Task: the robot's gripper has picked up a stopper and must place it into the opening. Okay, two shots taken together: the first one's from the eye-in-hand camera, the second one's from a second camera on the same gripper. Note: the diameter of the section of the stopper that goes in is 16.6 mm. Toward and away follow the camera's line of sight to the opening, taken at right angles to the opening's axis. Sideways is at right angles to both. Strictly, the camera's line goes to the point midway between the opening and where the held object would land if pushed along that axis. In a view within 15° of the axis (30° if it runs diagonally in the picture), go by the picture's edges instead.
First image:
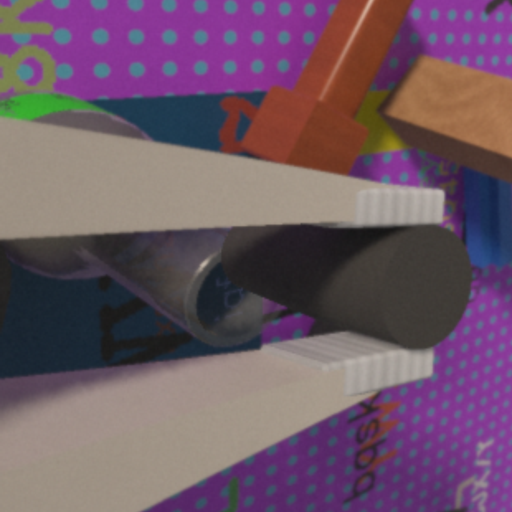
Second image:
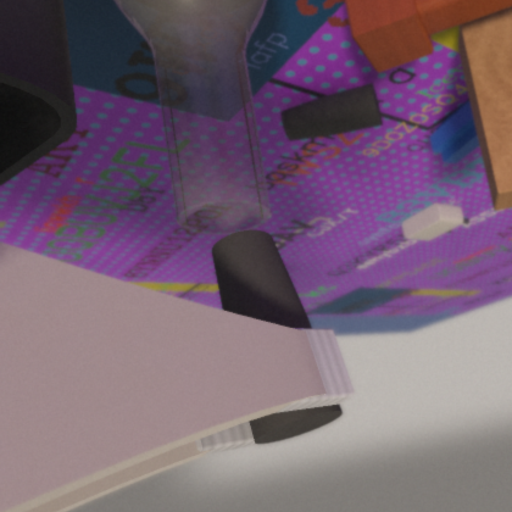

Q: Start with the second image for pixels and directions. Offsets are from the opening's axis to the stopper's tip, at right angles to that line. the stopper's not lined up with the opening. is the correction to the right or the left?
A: to the left

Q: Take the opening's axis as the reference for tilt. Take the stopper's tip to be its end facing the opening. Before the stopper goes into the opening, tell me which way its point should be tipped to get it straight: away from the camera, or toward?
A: Toward

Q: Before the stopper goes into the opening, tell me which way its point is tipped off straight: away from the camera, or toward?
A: Away

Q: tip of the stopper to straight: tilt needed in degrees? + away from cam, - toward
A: -9°

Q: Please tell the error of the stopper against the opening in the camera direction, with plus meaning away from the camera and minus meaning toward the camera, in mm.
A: -13.8 mm

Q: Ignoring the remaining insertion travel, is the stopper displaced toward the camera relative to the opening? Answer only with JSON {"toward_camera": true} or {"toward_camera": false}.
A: {"toward_camera": true}

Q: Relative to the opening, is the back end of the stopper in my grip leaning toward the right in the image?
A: Yes

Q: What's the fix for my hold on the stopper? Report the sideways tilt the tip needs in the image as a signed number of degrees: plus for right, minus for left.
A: 7°

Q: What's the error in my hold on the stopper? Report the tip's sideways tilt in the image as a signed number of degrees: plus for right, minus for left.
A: -7°
